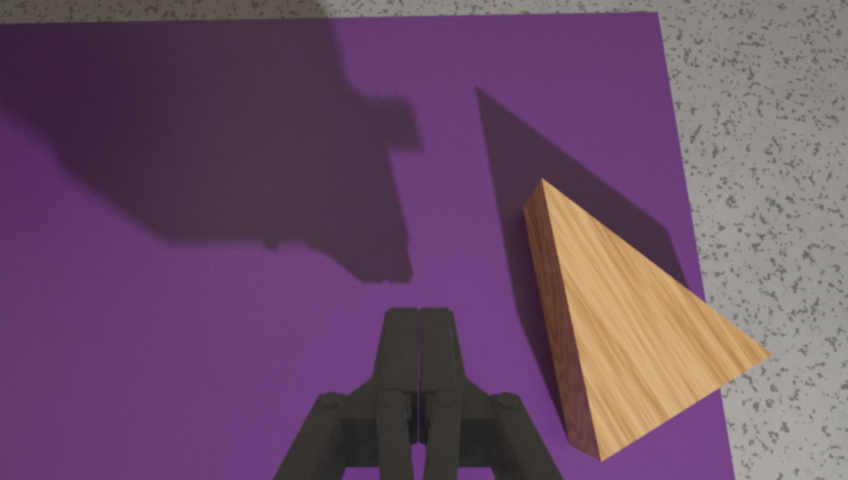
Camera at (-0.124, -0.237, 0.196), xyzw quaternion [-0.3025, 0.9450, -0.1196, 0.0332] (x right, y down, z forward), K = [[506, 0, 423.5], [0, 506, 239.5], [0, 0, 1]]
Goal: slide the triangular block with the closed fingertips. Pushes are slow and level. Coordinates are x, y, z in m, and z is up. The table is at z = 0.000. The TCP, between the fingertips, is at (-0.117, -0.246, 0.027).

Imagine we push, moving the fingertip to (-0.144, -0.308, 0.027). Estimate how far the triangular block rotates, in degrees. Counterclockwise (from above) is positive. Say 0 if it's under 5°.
-31

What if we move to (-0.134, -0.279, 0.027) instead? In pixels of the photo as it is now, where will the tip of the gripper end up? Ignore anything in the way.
(514, 280)

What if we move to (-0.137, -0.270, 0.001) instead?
(497, 315)

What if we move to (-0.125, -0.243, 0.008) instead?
(432, 355)

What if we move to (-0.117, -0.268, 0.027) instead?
(457, 279)

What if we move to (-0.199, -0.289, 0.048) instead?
(741, 371)

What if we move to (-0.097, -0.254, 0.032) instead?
(384, 273)

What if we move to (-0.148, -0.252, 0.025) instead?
(506, 373)
